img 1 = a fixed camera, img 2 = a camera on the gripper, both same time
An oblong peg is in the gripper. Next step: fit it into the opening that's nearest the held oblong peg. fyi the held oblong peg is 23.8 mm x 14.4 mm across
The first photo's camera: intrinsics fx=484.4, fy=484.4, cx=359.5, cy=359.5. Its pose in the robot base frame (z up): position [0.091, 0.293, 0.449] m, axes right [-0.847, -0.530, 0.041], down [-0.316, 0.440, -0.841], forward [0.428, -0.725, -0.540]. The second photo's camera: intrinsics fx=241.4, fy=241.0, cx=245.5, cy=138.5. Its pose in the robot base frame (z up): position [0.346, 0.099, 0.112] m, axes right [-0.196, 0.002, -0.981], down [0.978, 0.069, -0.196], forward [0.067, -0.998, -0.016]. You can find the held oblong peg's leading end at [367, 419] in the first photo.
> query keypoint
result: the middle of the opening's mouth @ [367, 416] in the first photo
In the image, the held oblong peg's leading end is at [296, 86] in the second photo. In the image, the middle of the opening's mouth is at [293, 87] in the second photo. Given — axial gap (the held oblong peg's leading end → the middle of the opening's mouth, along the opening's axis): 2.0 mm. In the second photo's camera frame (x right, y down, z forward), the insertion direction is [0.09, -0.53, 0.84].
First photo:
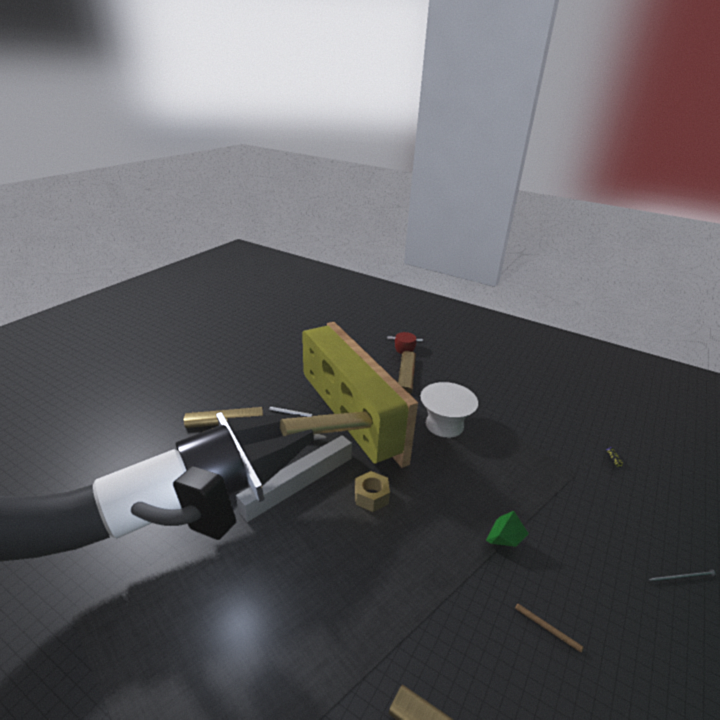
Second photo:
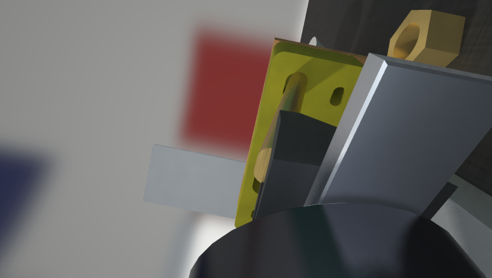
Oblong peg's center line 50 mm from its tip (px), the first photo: [328, 423]
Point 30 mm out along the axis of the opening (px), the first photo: [345, 423]
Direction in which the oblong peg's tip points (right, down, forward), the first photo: [0.88, -0.03, 0.47]
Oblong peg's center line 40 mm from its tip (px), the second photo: [289, 107]
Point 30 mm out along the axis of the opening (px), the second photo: [296, 102]
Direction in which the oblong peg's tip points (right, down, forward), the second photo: [0.29, -0.54, 0.79]
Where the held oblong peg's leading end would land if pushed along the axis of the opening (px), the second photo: [296, 85]
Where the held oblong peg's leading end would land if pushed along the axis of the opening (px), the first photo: [368, 419]
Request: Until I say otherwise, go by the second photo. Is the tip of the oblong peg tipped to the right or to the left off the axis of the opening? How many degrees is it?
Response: Right, 12°
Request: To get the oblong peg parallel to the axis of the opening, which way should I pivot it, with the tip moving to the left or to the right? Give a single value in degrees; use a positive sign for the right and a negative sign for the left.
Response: -12
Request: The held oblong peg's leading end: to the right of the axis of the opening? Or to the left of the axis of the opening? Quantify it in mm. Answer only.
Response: Right, 3.0 mm
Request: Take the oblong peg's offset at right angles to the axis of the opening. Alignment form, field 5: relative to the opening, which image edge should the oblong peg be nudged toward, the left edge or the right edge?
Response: Left edge
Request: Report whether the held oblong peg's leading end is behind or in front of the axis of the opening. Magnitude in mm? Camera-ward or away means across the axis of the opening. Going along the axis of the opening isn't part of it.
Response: In front, 1.4 mm
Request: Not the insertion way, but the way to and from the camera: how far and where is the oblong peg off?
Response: 1.4 mm too close to the camera
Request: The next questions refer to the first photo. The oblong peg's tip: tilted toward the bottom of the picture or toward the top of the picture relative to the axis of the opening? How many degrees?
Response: Down, 11°
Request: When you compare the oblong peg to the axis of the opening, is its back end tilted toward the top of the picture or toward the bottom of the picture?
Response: Up
